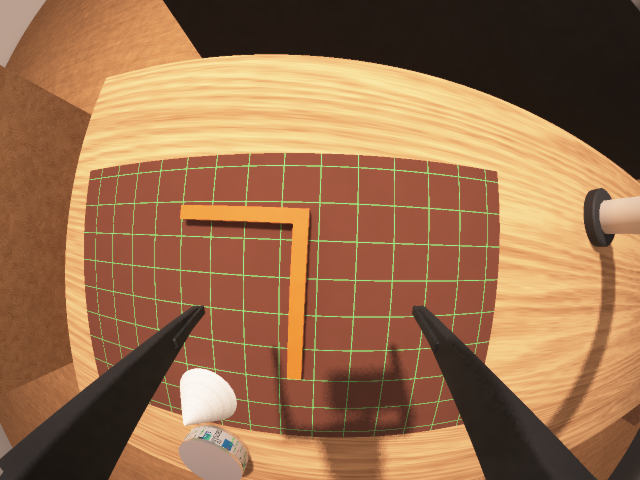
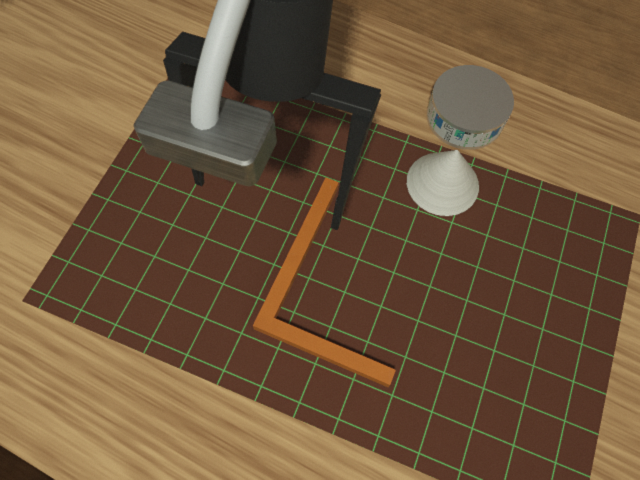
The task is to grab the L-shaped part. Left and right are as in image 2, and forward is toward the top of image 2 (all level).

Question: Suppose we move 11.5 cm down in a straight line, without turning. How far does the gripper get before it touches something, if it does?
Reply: All the way
